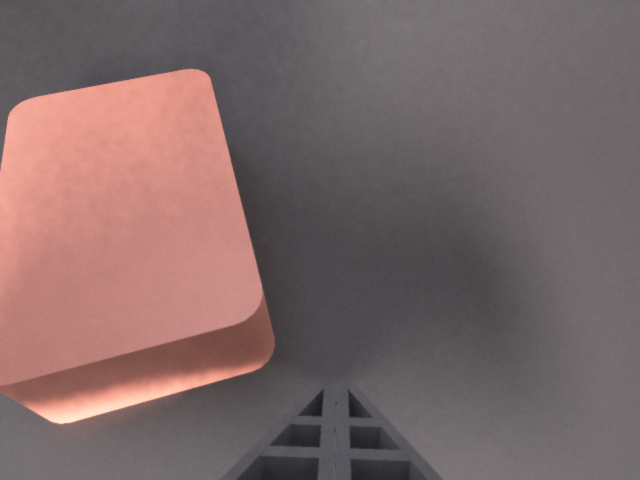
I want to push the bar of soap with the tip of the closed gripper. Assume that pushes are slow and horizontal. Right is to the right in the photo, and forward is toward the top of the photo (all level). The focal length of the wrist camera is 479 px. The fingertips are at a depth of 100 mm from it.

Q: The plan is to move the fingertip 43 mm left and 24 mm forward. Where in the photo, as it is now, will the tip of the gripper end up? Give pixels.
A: (152, 306)

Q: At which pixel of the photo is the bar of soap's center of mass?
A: (134, 222)

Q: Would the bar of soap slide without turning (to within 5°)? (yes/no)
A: no

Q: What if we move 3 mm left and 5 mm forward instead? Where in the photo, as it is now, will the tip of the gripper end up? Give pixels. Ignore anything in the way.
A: (319, 382)

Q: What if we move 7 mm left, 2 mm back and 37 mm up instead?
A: (289, 344)

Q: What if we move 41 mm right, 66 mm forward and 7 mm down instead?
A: (468, 188)
